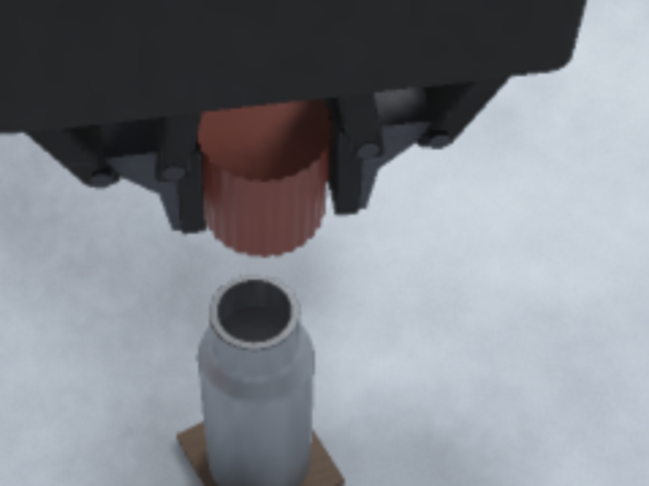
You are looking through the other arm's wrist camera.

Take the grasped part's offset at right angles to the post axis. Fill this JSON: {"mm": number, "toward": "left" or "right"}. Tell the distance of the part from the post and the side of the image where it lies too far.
{"mm": 3.0, "toward": "right"}
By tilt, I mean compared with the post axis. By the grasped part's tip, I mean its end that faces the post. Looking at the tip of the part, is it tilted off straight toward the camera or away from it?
Away
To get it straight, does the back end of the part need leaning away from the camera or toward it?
Away from the camera
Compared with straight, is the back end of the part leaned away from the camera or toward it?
Toward the camera
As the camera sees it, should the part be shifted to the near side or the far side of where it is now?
the near side
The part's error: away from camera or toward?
Away from the camera.
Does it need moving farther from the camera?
No.
